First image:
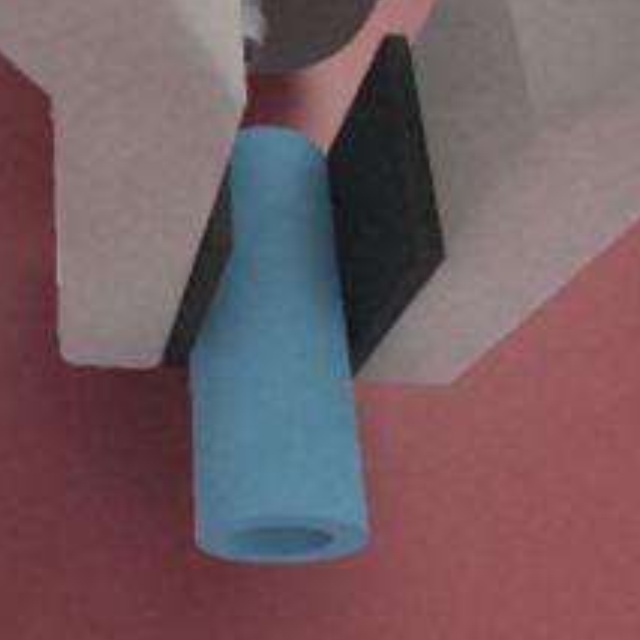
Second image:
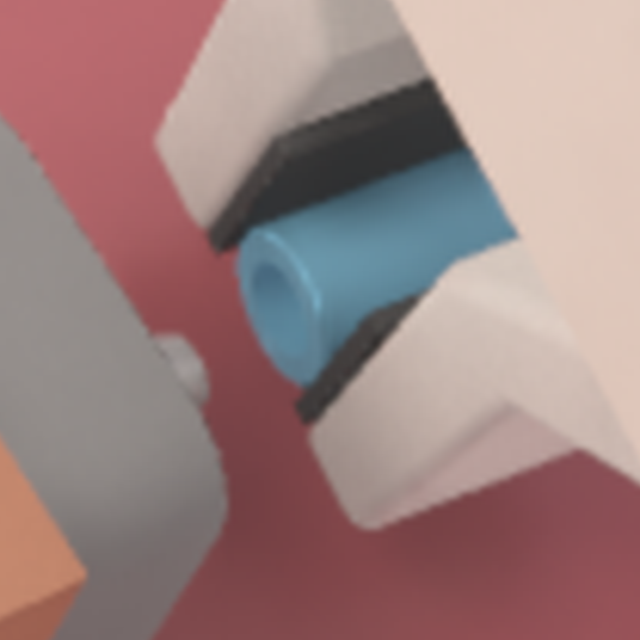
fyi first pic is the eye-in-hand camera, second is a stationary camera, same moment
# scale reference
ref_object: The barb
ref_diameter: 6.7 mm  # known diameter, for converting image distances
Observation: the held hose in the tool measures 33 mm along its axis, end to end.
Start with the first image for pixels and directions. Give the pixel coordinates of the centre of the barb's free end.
(231, 57)
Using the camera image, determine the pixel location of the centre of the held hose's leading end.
(254, 170)
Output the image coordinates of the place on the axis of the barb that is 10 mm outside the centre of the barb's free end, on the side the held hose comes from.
(246, 150)
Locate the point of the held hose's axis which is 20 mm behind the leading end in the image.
(269, 379)
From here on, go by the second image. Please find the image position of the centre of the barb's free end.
(186, 369)
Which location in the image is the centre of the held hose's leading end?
(280, 309)
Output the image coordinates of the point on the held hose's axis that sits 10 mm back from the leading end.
(410, 259)
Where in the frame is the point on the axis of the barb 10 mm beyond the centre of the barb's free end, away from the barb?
(312, 308)
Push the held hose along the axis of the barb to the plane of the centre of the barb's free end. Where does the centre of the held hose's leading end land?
(160, 367)
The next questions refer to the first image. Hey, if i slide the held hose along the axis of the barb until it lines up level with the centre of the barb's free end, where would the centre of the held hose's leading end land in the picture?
(240, 84)
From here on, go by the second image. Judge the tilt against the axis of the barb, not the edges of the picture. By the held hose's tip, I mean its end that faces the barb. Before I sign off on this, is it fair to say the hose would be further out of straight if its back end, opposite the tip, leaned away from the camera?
No
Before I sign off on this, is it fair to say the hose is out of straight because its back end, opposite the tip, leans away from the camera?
No
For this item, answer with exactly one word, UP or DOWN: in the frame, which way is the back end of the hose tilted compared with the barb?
DOWN
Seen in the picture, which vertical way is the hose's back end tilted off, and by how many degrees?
Down, 4°
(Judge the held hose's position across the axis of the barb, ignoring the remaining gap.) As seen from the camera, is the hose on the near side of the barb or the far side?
far
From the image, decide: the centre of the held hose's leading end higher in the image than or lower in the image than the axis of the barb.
Higher
